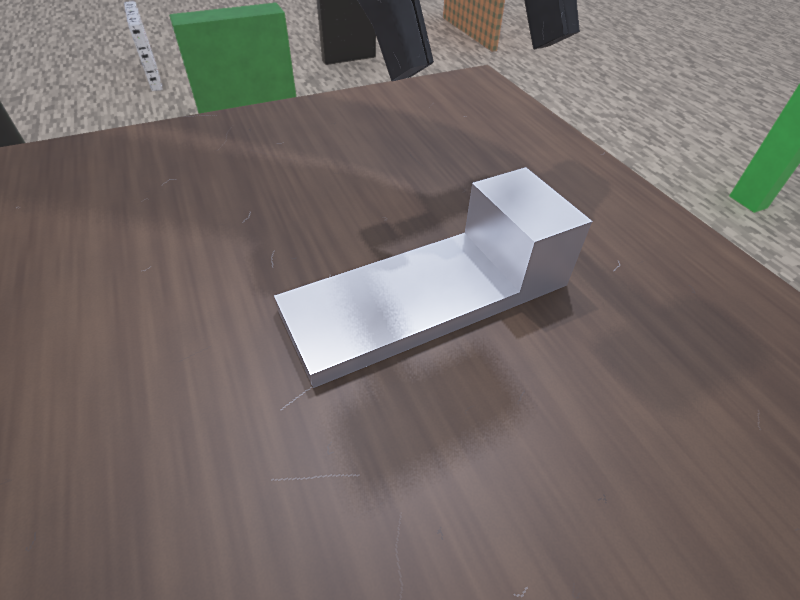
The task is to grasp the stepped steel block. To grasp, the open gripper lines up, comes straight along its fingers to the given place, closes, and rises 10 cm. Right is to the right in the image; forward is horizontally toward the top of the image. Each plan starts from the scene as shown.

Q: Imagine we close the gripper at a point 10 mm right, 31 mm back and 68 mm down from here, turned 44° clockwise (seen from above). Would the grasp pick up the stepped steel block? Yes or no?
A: No

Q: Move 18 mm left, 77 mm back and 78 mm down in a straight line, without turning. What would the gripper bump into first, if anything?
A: The stepped steel block

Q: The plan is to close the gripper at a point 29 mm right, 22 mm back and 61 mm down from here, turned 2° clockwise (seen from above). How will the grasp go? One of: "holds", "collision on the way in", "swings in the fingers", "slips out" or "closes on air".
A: collision on the way in

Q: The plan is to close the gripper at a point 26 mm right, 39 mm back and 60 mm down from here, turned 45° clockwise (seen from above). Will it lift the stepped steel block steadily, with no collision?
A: No

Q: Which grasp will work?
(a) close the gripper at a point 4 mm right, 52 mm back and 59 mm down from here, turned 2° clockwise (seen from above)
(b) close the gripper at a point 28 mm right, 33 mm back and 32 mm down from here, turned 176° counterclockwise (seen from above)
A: (a)

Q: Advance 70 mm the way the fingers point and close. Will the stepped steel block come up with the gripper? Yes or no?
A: Yes
